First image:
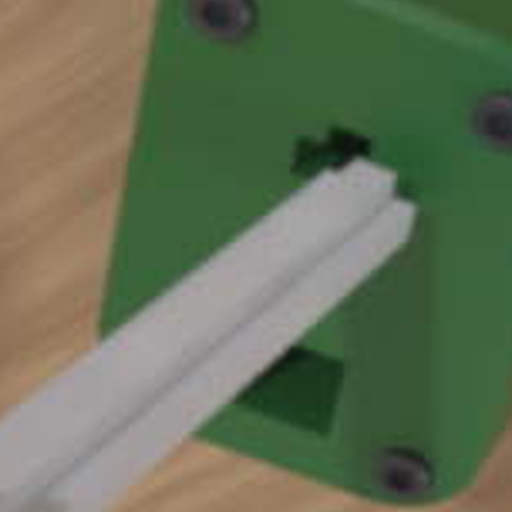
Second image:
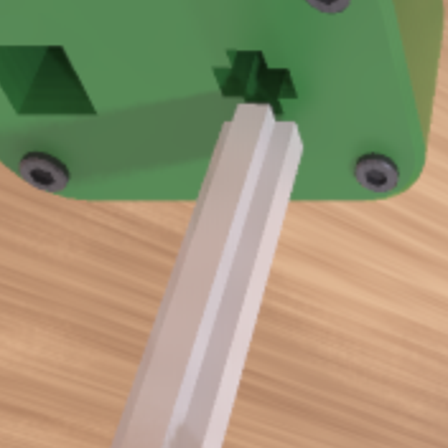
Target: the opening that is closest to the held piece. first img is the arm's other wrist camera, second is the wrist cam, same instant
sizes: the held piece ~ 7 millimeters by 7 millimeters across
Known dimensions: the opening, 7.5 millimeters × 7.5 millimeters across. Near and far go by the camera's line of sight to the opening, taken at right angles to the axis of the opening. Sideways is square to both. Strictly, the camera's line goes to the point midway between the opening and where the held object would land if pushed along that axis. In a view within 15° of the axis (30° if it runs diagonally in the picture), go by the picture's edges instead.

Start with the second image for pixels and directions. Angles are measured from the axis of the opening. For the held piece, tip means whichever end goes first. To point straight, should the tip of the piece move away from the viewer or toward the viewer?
toward
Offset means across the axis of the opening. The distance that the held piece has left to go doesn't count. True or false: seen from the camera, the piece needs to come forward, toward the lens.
True
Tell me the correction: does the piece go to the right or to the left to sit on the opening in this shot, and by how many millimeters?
To the left, 2 millimeters
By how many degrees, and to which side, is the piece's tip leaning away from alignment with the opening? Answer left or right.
2 degrees, right
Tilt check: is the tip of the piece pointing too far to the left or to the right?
right
